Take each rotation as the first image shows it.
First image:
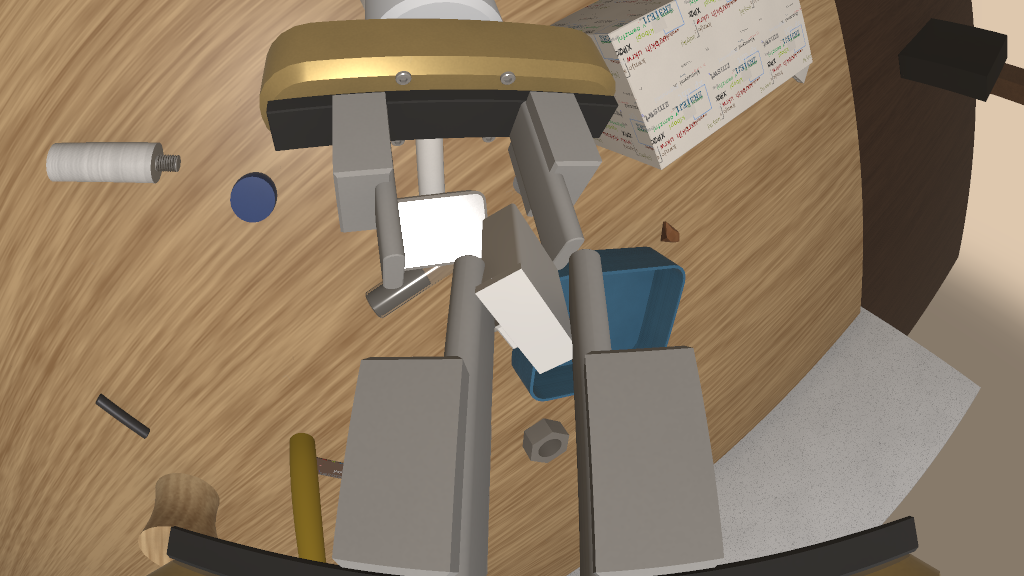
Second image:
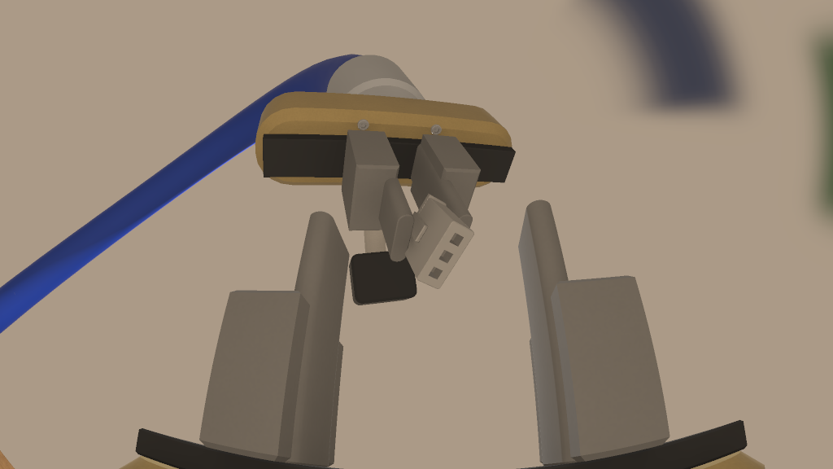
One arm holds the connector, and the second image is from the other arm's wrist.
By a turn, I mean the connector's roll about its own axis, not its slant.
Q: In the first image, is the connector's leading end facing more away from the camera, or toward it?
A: away

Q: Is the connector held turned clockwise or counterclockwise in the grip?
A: counterclockwise

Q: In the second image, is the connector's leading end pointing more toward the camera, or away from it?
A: toward
